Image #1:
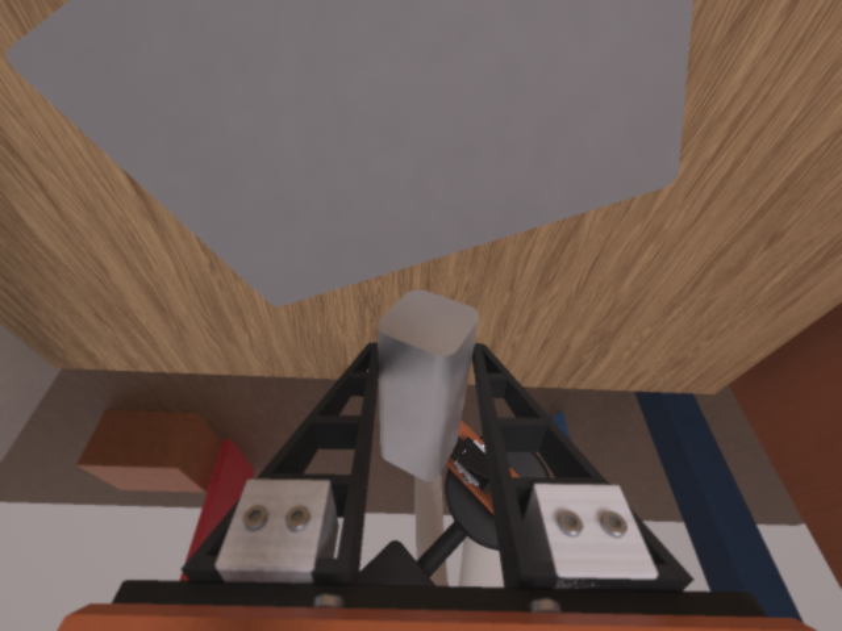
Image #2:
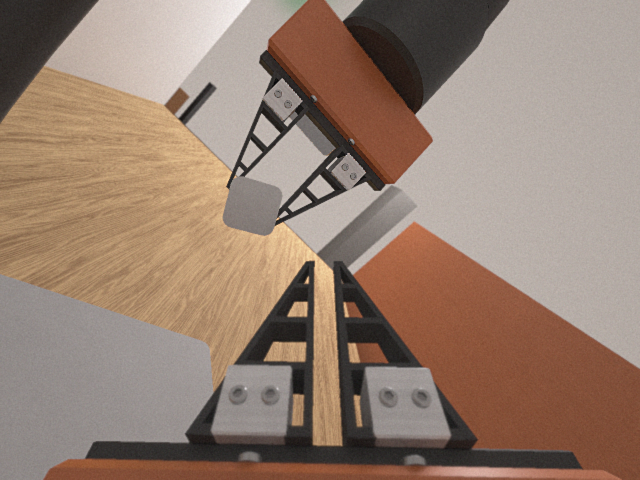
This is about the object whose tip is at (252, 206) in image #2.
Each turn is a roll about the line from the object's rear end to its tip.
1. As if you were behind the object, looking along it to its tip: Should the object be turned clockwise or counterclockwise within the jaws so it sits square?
counterclockwise
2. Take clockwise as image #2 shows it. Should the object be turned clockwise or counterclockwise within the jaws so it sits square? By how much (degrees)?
clockwise, 28°
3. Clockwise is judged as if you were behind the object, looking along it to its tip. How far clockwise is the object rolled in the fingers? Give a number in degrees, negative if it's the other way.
28
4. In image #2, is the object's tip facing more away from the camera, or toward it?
toward
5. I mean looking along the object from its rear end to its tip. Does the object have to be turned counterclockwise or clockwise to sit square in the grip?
counterclockwise
